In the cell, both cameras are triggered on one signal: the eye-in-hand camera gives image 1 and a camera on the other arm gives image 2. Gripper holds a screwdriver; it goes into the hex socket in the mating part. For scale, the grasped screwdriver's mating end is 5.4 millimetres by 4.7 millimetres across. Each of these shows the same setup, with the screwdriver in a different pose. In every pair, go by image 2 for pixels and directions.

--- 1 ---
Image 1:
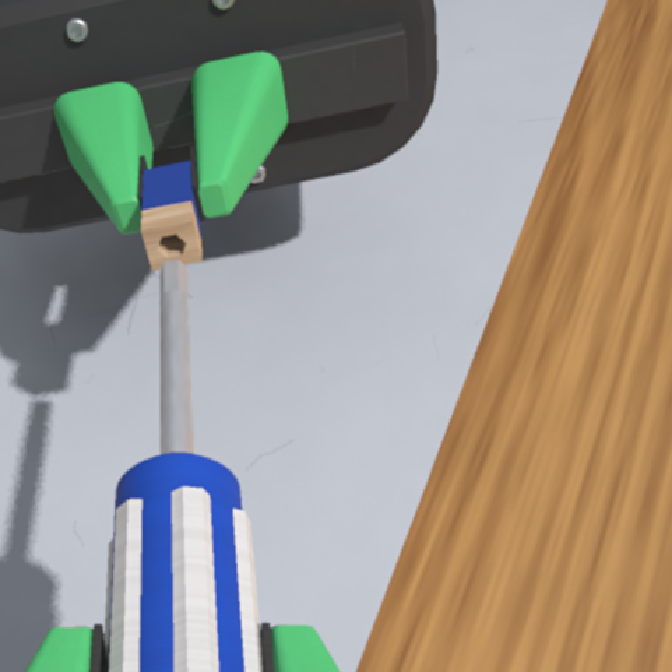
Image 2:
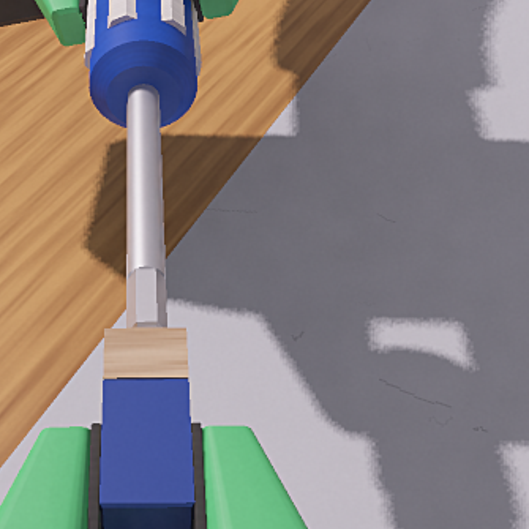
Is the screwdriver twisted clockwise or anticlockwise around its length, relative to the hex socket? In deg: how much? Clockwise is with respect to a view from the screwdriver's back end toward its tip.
clockwise, 0.7 degrees

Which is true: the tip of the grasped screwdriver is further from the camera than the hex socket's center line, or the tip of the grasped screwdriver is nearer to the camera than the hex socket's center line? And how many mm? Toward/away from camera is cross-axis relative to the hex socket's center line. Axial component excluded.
further, 2.2 mm
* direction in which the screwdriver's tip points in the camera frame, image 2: [0.01, 0.66, -0.75]

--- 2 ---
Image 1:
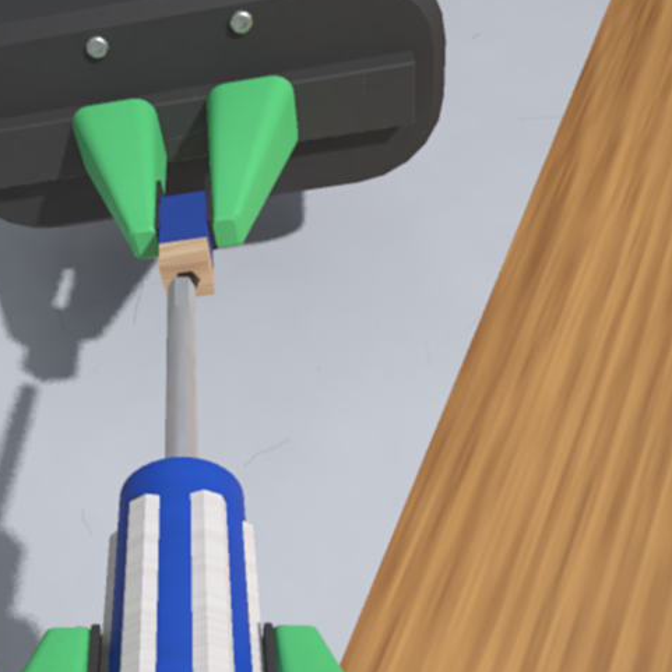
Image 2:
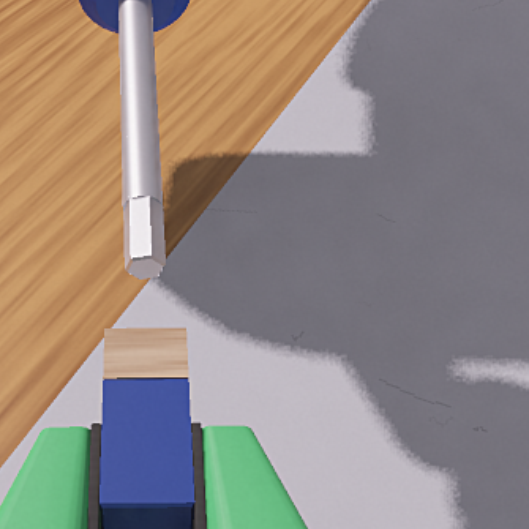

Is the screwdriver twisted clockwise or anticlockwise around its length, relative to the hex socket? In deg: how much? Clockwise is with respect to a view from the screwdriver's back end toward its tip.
clockwise, 12.3 degrees

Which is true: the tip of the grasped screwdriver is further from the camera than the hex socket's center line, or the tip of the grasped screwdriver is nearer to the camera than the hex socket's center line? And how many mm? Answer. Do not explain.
nearer, 6.1 mm
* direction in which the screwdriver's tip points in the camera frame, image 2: [0.03, 0.76, -0.65]

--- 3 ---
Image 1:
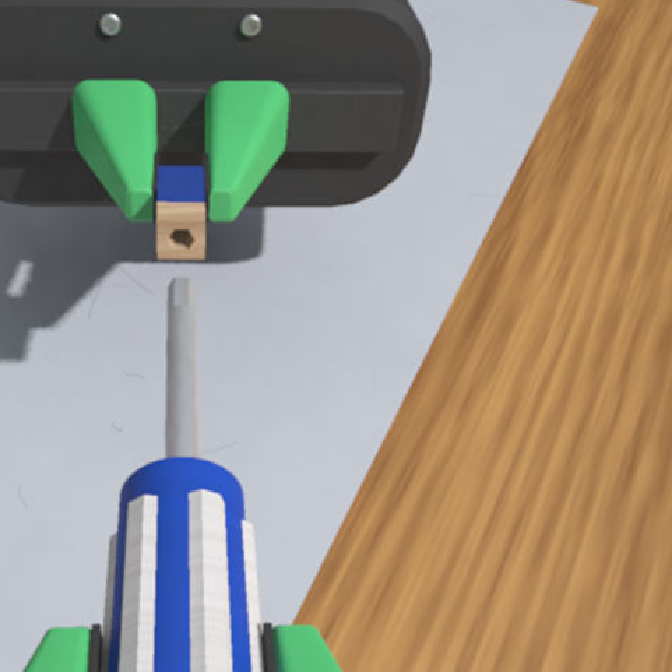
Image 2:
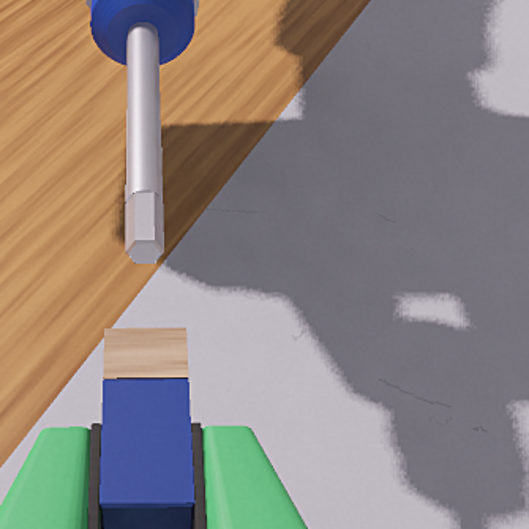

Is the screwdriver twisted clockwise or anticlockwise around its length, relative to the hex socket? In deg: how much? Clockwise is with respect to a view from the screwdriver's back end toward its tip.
0.0 degrees

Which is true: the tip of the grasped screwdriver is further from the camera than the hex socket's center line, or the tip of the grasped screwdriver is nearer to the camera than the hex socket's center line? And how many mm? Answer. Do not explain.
0.0 mm
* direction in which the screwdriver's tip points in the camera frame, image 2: [0.01, 0.68, -0.73]

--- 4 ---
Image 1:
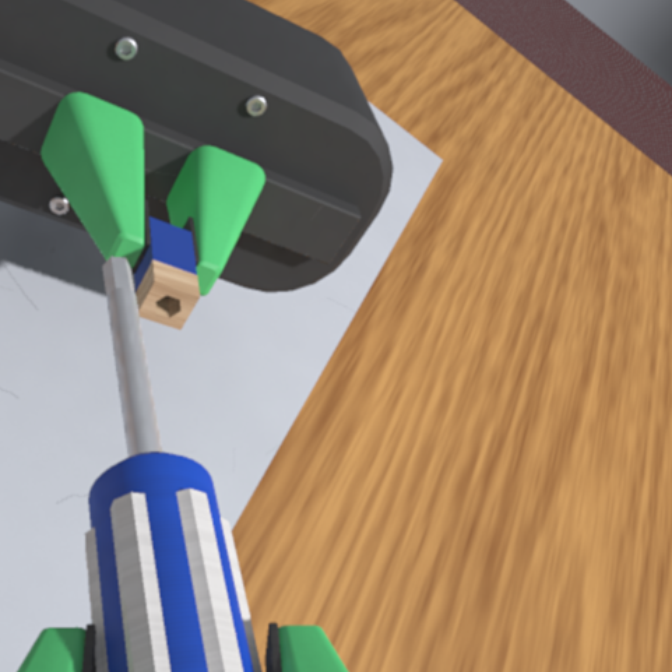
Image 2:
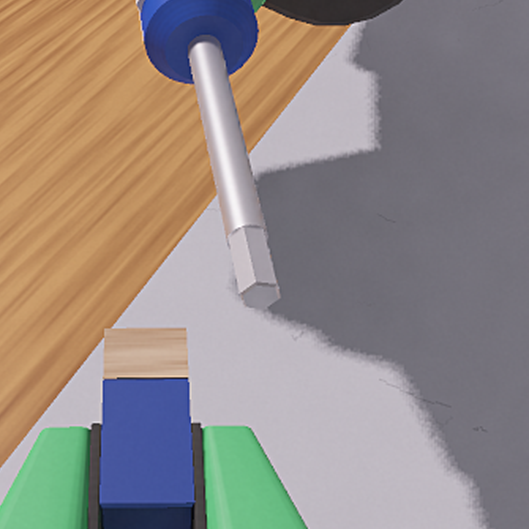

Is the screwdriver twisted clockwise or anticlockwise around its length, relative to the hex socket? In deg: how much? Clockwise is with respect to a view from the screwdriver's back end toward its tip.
anticlockwise, 14.0 degrees

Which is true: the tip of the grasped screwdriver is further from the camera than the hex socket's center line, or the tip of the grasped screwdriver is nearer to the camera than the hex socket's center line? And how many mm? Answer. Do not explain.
nearer, 5.8 mm
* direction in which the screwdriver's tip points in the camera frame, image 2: [0.09, 0.68, -0.73]

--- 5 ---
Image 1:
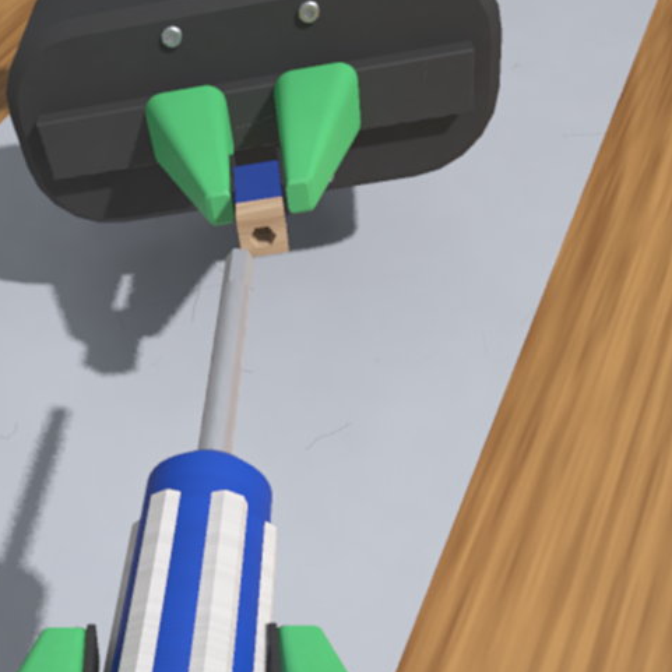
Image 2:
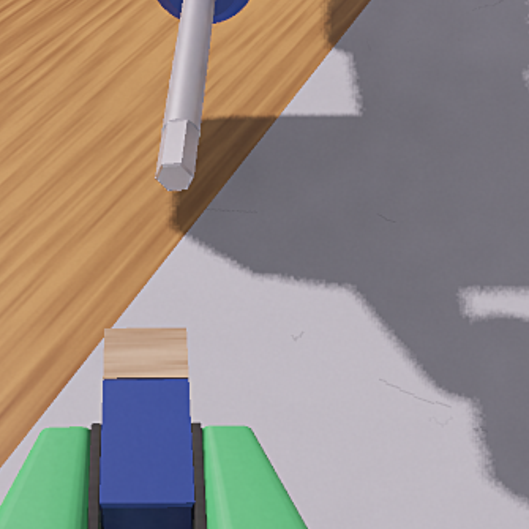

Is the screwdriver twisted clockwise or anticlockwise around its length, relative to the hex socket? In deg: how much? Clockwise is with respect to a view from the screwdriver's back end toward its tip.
clockwise, 11.0 degrees

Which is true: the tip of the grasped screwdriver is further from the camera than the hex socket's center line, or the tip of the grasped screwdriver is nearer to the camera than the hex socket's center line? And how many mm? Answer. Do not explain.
nearer, 9.7 mm
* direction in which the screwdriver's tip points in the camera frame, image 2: [-0.11, 0.64, -0.76]
